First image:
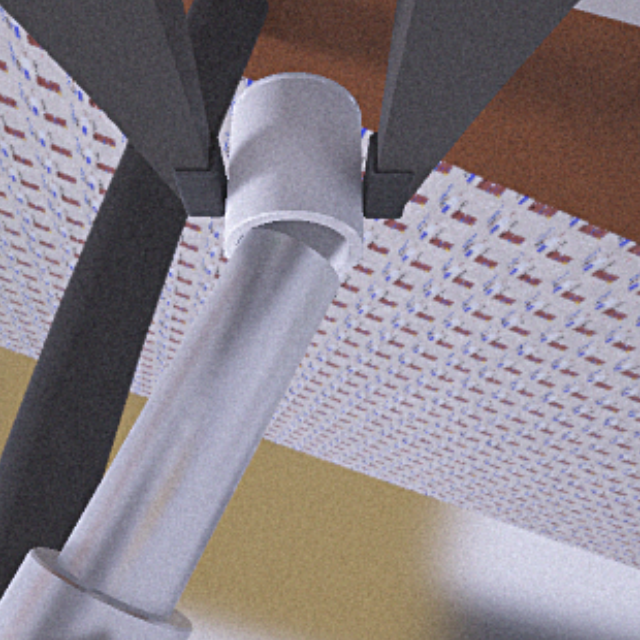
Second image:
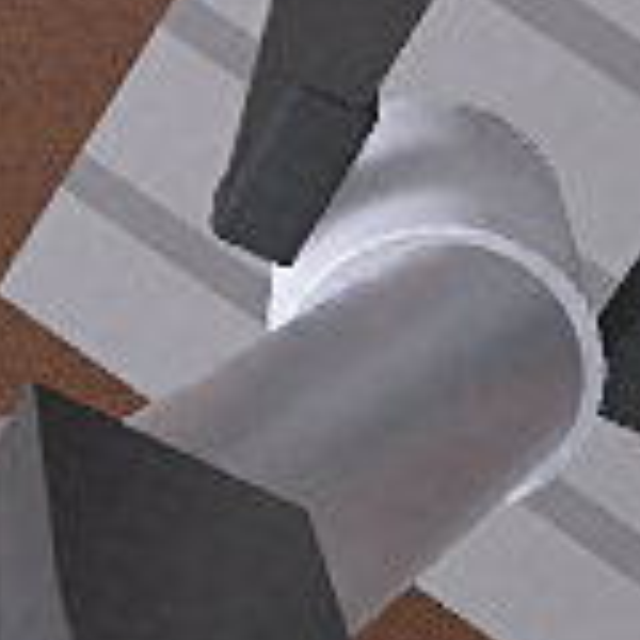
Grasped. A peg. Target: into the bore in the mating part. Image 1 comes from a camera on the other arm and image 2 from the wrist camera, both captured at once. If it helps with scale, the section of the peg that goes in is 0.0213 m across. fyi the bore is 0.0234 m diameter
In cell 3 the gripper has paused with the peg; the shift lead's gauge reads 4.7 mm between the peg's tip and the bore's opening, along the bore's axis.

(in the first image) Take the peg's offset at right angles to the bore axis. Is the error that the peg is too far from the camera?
No

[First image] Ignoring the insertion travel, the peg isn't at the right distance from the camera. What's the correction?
Move it farther from the camera.

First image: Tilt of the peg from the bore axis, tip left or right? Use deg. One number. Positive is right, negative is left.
+25.0

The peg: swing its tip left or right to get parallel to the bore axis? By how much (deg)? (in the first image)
25.0° left

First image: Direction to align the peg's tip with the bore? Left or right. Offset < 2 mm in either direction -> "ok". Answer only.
ok

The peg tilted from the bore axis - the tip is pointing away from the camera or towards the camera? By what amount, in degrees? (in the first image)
4.1° towards
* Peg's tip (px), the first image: (291, 262)
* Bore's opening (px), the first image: (293, 252)
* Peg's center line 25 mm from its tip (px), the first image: (231, 373)
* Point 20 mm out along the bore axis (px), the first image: (291, 343)
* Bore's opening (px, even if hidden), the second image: (435, 380)
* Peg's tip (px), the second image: (458, 366)
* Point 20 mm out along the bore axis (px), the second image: (449, 492)
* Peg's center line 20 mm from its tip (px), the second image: (368, 433)
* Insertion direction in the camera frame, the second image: [0.14, -0.46, 0.88]
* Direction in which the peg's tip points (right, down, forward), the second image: [0.53, -0.28, 0.80]
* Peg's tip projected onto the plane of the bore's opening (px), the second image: (455, 342)
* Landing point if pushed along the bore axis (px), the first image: (291, 241)

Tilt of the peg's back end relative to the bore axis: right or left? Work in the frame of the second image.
Left
